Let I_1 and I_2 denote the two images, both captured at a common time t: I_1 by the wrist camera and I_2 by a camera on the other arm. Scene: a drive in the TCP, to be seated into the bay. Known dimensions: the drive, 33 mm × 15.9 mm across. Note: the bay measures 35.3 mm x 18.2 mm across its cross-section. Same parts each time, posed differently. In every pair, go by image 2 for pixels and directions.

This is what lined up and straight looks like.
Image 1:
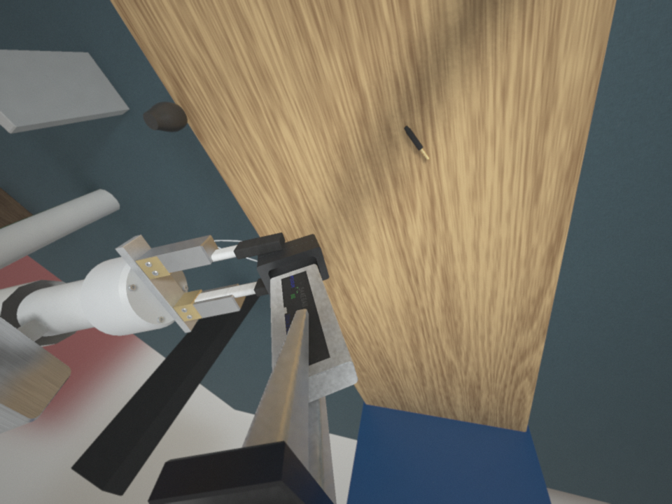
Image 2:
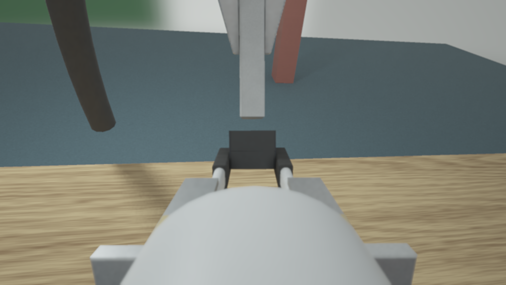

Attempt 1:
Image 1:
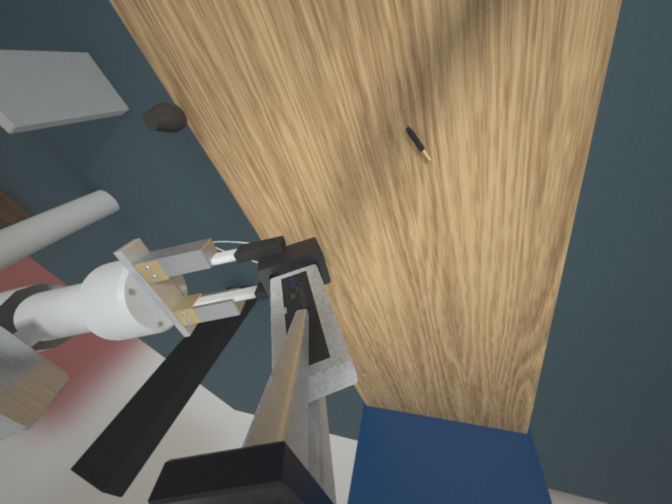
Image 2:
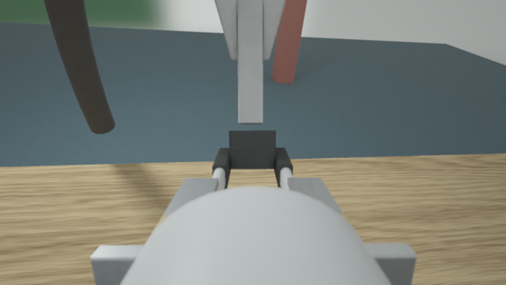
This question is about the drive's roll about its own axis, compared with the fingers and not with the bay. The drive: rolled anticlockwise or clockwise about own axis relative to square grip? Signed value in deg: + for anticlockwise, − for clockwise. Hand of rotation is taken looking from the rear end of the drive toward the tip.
0
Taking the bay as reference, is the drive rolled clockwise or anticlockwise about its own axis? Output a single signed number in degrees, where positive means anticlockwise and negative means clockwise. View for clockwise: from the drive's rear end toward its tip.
0
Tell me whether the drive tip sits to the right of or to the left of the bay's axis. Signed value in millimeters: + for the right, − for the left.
-1.1
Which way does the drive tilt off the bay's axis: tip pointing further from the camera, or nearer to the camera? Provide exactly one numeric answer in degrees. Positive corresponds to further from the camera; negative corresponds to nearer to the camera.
0
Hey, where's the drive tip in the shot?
(250, 123)
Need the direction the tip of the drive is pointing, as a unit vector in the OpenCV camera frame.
[0.01, 1.00, 0.04]

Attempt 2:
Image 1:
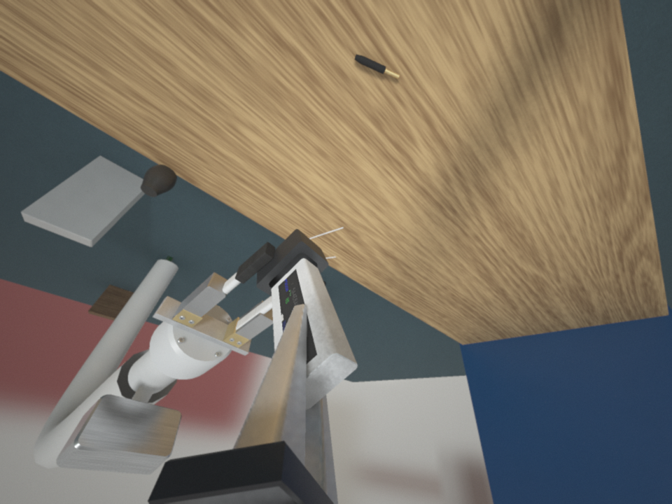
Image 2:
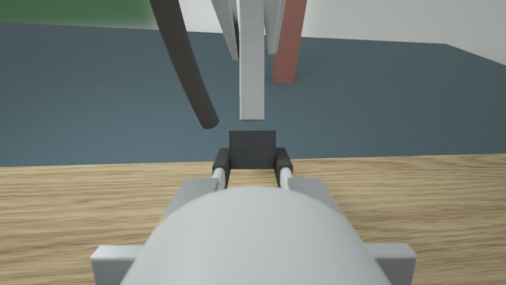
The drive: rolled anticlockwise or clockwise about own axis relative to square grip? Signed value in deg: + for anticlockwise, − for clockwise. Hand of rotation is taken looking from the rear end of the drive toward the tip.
29
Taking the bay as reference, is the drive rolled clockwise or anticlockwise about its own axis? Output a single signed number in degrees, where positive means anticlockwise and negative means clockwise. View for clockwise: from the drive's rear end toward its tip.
0
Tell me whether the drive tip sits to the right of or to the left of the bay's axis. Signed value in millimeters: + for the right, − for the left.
-0.1
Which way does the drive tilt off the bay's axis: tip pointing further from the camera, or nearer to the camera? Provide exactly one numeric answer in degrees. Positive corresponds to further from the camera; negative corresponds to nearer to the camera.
0
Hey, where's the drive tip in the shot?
(252, 120)
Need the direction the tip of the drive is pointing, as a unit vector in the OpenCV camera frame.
[0.00, 1.00, 0.04]
